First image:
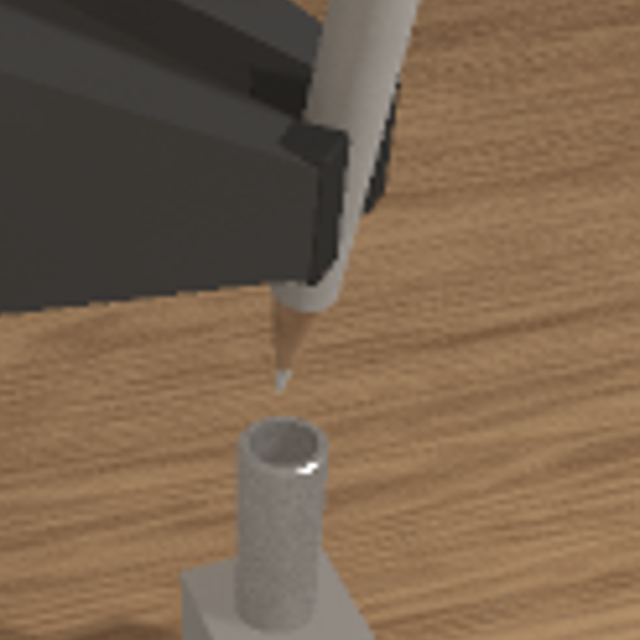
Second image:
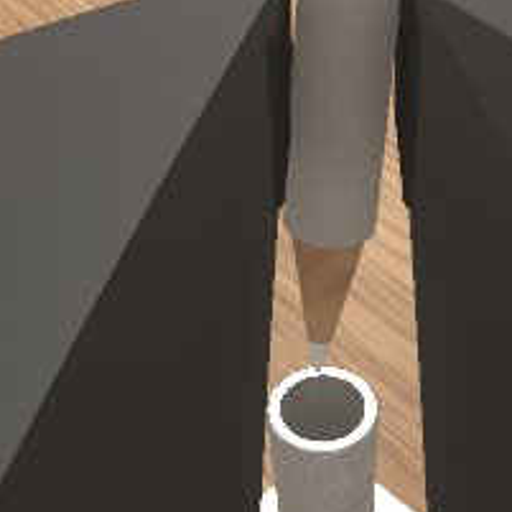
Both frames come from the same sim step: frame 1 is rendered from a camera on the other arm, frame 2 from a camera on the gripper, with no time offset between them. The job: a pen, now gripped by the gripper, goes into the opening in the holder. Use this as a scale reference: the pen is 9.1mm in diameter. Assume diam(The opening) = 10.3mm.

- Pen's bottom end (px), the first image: [278, 389]
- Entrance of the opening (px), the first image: [283, 442]
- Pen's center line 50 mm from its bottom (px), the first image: [359, 61]
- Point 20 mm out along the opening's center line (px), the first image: [289, 325]
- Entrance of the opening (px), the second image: [322, 407]
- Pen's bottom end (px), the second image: [317, 369]
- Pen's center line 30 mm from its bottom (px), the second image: [338, 117]
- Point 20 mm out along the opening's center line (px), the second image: [318, 290]
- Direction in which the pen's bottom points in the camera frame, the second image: [-0.08, 0.94, 0.32]
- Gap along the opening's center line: 8.8 mm
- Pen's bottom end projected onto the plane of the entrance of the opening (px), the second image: [319, 416]
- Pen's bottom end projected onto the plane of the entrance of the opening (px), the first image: [276, 439]
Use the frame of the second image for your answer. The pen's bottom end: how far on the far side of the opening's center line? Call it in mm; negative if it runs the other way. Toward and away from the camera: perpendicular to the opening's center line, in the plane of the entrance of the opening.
-1.3
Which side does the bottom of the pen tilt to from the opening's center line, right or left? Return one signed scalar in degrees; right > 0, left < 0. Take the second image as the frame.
-5
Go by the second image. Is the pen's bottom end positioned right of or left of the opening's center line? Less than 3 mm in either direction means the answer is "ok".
ok
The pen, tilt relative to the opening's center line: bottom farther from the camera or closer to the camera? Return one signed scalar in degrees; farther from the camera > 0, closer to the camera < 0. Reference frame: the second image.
-10
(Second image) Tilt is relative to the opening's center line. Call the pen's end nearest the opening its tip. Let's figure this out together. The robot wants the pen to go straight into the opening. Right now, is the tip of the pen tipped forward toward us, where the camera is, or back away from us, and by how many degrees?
Forward toward us, 10 degrees.
